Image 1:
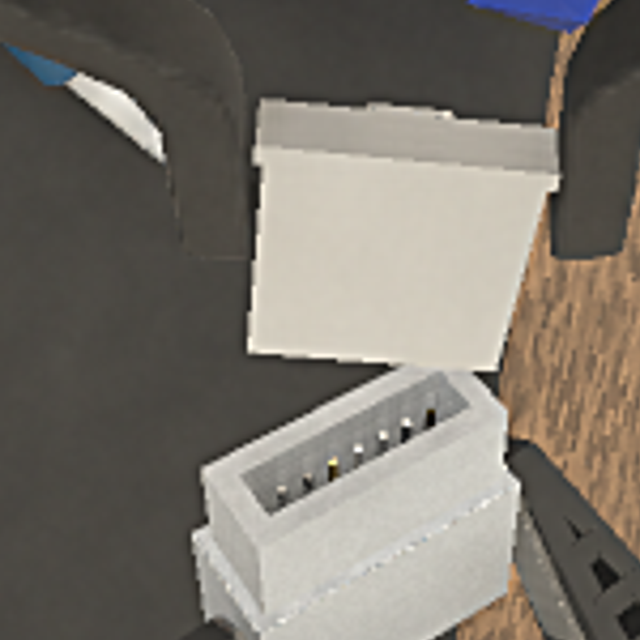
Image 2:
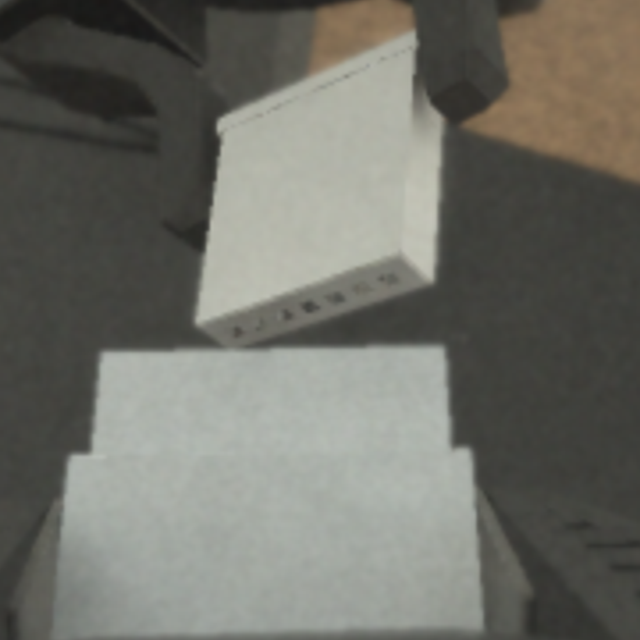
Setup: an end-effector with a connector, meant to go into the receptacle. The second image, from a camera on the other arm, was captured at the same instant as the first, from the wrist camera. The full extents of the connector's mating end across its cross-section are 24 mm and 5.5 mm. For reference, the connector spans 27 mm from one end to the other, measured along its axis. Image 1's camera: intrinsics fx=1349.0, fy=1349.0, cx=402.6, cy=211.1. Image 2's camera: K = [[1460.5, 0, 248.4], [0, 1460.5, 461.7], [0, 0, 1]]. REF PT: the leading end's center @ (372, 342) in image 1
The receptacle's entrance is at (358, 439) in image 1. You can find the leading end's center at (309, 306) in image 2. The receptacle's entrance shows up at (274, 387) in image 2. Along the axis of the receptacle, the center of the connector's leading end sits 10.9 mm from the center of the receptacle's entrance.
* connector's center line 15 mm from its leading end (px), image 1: (391, 235)
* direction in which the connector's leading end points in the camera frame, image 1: [-0.13, 0.71, 0.69]
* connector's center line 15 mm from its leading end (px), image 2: (322, 182)
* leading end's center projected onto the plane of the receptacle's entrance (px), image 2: (309, 400)
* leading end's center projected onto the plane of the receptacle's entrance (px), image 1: (372, 413)
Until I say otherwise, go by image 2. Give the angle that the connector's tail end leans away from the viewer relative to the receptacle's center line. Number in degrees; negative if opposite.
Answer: -5.2
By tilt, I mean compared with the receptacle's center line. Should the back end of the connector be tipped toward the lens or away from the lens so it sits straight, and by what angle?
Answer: Away from the lens, 5.2°
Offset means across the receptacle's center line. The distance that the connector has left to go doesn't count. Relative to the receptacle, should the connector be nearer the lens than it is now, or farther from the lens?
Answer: Nearer
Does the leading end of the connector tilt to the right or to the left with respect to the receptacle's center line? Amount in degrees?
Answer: 4.7 deg left
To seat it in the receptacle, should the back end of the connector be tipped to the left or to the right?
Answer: left
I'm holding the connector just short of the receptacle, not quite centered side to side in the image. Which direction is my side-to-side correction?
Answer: Leftward.
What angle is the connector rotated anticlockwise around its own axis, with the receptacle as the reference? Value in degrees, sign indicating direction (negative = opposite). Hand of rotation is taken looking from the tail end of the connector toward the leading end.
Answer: -33.9
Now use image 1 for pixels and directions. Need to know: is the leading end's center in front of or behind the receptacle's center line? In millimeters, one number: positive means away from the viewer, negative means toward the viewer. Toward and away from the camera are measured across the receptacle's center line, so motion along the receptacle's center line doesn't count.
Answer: 3
